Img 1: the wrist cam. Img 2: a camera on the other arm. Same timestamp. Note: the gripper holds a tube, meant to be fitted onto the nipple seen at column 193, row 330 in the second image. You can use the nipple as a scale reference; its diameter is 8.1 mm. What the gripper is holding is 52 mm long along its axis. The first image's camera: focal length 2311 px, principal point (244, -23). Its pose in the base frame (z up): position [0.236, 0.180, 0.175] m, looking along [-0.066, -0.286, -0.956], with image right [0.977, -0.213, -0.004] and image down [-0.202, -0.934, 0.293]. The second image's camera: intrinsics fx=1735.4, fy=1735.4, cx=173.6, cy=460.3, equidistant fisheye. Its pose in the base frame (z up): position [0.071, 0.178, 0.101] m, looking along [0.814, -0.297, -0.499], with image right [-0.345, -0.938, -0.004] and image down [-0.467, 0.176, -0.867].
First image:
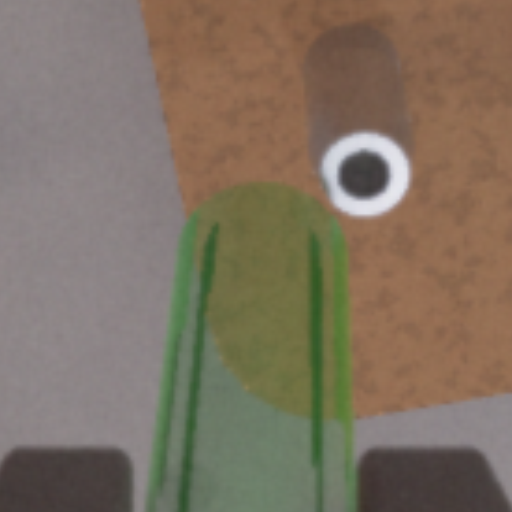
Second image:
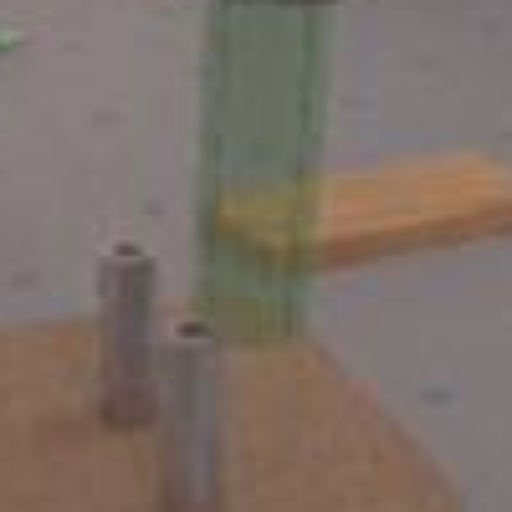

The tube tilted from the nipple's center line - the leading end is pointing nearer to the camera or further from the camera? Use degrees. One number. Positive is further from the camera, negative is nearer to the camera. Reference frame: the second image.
1
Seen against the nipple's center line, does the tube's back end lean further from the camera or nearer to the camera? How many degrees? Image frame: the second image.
nearer, 1 deg
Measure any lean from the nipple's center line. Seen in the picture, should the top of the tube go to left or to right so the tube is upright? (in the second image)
left
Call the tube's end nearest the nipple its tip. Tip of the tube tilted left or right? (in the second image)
Left
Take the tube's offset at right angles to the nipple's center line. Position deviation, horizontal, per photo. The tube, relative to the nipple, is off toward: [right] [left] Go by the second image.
Right
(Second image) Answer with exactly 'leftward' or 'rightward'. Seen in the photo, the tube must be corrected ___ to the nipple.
leftward
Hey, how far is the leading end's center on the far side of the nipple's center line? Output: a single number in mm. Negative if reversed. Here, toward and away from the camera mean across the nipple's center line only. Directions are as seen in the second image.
-6.5
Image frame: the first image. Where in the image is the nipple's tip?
(364, 174)
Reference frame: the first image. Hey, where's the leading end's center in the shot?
(262, 258)
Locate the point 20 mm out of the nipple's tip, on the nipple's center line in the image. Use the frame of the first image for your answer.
(378, 291)
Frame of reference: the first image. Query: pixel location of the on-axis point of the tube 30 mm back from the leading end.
(251, 483)
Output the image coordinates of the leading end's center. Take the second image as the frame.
(249, 324)
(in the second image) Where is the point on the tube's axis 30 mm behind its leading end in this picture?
(266, 50)
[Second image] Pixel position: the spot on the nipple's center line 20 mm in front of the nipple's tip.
(193, 158)
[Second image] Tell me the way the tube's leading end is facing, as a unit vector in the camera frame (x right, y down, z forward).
[-0.04, 0.86, 0.51]
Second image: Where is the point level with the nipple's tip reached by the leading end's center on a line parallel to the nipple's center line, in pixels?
(248, 357)
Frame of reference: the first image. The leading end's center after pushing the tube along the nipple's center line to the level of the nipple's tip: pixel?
(262, 236)
